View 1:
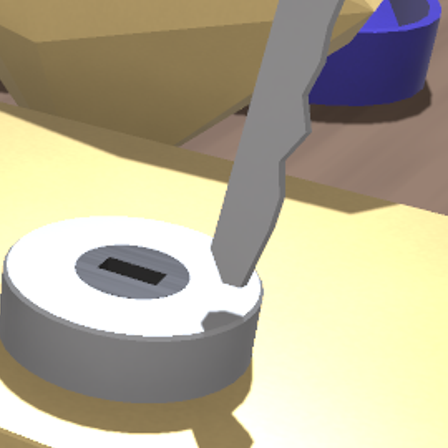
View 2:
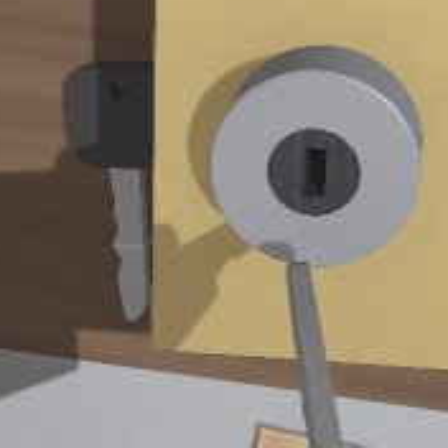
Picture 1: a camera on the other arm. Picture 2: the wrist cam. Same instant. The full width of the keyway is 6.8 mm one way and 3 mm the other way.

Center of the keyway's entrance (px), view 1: (132, 271)
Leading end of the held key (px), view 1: (234, 284)
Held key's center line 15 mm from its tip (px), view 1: (276, 137)
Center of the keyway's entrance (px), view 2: (314, 172)
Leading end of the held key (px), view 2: (295, 269)
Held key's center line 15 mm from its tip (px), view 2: (312, 373)
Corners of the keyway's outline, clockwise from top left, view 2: (303, 147), (326, 148), (324, 197), (301, 196)
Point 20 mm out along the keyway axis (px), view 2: (278, 295)
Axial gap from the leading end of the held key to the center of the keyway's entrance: 2.8 mm
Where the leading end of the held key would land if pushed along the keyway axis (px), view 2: (300, 253)
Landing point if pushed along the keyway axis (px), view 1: (230, 308)
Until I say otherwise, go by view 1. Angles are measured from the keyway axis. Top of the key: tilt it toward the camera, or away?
Toward
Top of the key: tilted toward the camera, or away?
Away
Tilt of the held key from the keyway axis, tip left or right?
Left
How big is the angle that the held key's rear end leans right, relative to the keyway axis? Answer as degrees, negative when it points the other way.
6
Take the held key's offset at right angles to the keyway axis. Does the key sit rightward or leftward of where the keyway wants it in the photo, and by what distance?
Rightward, 10.4 mm
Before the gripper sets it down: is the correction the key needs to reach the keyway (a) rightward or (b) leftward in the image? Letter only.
b
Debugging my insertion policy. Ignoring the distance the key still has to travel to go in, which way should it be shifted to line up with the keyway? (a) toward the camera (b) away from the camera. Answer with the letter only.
b
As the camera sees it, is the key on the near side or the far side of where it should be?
the near side
